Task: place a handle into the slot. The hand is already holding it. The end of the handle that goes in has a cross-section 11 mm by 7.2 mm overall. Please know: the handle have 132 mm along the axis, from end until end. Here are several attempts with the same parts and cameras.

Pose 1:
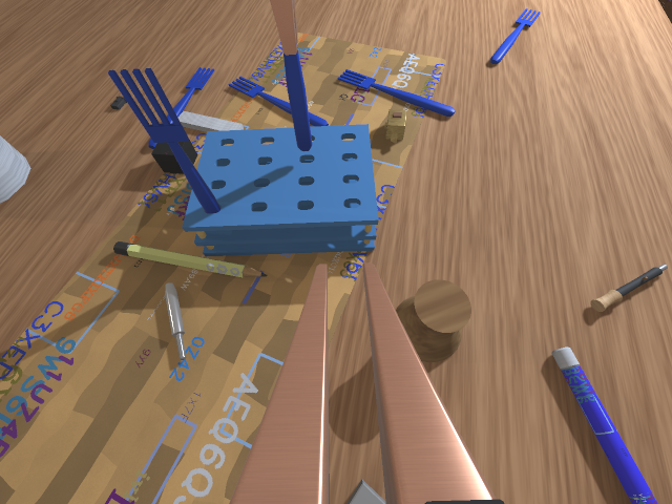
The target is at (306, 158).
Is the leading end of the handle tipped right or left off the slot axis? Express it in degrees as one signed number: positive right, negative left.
0

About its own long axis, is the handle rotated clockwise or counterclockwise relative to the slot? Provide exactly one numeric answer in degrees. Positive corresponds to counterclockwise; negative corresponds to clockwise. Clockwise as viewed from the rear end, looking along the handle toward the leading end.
0

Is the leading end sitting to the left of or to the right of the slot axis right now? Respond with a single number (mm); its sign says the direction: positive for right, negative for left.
0.0

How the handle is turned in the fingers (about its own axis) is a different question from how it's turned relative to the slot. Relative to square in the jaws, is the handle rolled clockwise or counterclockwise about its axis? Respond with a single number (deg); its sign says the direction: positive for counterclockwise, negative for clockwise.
0

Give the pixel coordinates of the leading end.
(305, 149)

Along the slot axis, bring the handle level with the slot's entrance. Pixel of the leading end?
(306, 158)

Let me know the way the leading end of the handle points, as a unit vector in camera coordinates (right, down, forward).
[0.04, 0.49, 0.87]

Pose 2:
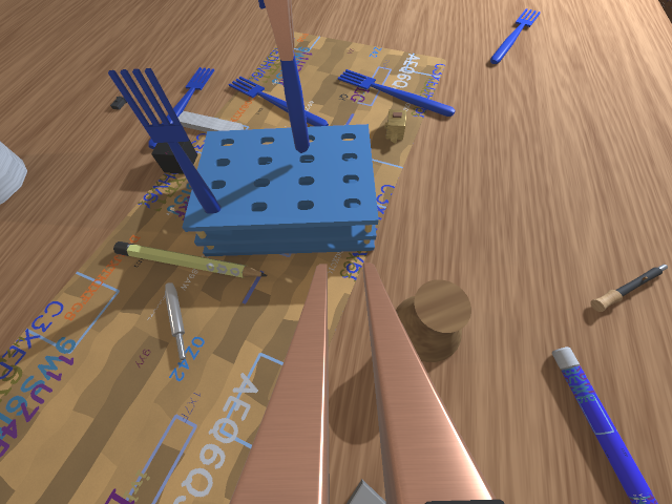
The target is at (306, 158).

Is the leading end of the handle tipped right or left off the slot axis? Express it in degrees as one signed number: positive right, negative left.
0

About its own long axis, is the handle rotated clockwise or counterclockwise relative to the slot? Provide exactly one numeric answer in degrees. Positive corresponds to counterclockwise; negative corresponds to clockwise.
28

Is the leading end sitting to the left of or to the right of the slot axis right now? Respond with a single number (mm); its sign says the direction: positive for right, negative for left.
-1.8

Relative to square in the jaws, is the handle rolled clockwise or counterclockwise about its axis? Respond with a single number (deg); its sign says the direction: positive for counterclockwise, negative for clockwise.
28

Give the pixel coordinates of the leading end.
(303, 150)

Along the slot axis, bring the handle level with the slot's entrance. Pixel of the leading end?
(304, 158)

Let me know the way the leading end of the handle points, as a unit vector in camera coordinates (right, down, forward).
[0.04, 0.46, 0.89]

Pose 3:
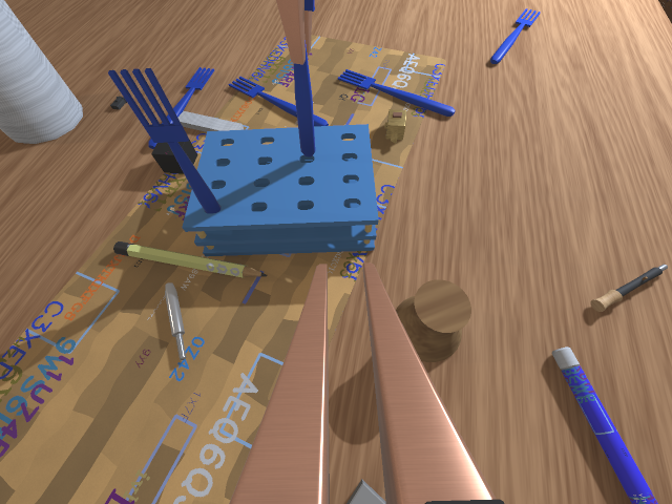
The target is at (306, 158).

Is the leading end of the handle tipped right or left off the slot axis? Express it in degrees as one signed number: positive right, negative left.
-3

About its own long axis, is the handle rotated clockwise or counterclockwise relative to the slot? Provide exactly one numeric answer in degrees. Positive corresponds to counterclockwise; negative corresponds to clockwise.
-16

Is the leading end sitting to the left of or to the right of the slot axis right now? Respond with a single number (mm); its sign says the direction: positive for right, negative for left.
1.7

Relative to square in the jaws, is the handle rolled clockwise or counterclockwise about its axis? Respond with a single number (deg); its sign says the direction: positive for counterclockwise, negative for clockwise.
0

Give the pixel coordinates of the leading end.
(308, 154)

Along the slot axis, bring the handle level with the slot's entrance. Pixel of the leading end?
(308, 158)

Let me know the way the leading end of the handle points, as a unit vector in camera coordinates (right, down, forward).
[0.00, 0.50, 0.86]

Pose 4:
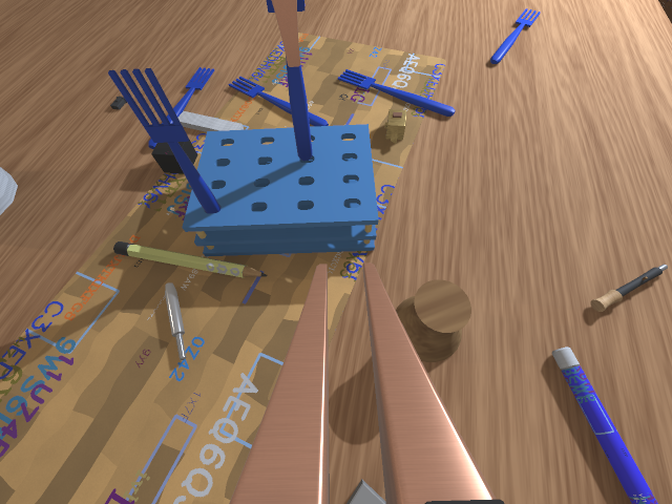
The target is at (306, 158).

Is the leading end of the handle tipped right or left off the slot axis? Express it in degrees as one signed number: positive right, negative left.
-1

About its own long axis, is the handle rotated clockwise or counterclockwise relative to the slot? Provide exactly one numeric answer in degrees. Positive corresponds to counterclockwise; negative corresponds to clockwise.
1

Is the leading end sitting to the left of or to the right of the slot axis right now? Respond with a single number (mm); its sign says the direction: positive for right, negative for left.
-0.8

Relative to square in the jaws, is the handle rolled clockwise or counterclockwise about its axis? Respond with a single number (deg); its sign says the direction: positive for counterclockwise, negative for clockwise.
-4

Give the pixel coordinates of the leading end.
(305, 158)

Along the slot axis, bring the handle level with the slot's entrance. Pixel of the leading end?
(306, 160)

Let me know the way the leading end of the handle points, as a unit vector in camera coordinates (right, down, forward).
[0.03, 0.54, 0.84]

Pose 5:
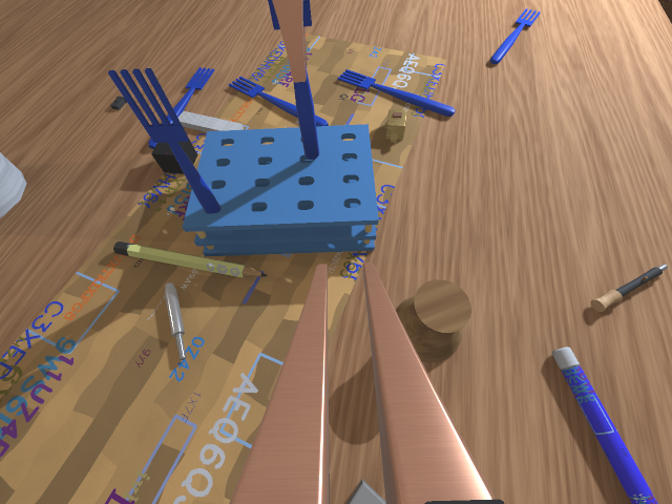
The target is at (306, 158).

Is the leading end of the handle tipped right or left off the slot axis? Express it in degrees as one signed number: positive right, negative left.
1

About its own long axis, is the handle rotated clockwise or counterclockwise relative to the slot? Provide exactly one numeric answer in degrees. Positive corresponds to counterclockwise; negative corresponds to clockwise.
5

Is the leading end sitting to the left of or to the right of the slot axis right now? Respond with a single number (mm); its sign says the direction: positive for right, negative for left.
4.6

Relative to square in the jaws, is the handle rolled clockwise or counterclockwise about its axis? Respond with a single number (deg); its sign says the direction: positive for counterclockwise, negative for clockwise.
5

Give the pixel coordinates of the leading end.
(312, 157)

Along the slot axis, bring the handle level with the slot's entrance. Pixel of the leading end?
(312, 158)

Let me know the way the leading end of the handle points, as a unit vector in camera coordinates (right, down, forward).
[0.04, 0.40, 0.92]

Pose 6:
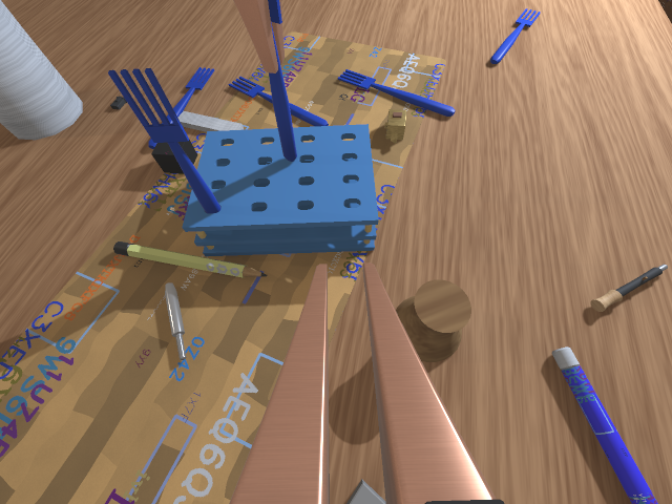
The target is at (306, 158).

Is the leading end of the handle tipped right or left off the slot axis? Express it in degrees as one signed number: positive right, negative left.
-1

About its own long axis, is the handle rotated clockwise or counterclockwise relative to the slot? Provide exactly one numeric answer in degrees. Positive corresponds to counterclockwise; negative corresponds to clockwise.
-30

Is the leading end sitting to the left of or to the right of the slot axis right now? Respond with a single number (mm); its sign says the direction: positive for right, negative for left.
-11.9

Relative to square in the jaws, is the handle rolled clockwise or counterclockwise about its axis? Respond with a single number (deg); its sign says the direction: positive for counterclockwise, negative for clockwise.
-11

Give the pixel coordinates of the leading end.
(290, 159)

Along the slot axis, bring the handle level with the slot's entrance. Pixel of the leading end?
(290, 159)

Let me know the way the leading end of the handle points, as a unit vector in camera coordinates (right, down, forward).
[0.02, 0.49, 0.87]

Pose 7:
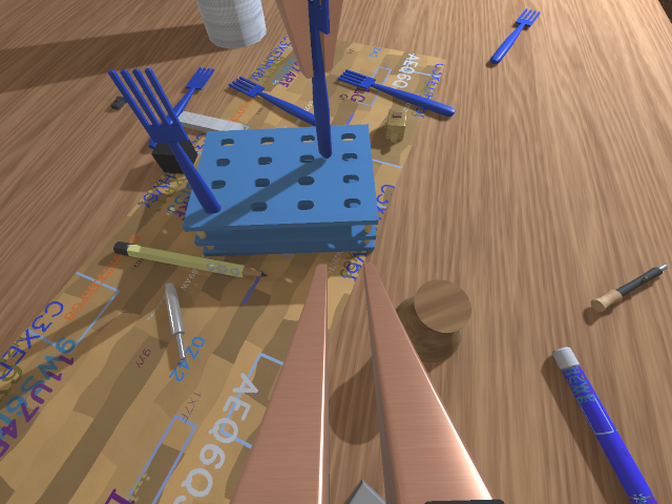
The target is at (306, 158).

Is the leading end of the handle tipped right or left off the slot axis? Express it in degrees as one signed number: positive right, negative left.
1

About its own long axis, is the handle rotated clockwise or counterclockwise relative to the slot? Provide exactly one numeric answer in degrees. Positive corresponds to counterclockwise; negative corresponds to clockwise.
-42

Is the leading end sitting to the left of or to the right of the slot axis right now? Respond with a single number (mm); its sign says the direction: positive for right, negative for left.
14.4

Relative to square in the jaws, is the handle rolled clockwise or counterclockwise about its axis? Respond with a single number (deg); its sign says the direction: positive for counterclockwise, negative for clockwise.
20

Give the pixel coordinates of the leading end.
(325, 155)

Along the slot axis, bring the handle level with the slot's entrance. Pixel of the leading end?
(325, 157)

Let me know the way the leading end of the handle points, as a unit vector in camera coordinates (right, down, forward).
[0.04, 0.38, 0.93]

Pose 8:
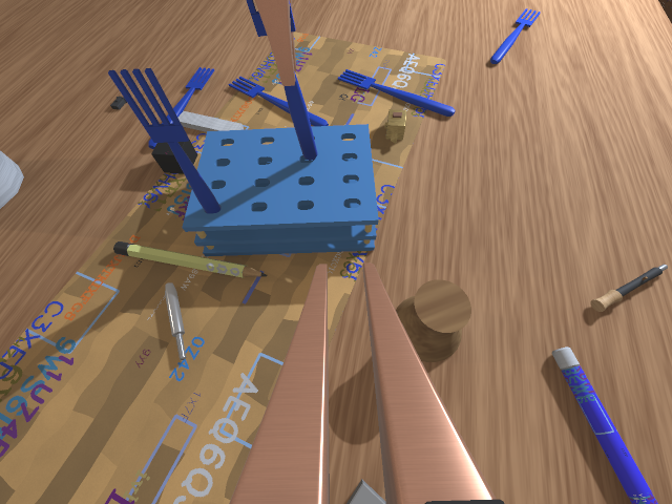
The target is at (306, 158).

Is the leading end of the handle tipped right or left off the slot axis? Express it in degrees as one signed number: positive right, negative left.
5

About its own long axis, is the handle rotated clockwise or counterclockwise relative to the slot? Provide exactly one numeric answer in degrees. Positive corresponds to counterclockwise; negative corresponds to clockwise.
0

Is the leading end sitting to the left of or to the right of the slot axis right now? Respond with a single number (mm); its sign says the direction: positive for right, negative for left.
3.5

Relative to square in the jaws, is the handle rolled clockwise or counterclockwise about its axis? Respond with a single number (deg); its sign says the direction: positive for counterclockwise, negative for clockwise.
0

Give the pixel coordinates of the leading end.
(311, 158)

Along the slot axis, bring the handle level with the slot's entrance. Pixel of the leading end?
(311, 158)

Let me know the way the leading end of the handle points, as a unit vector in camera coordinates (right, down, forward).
[0.11, 0.37, 0.92]
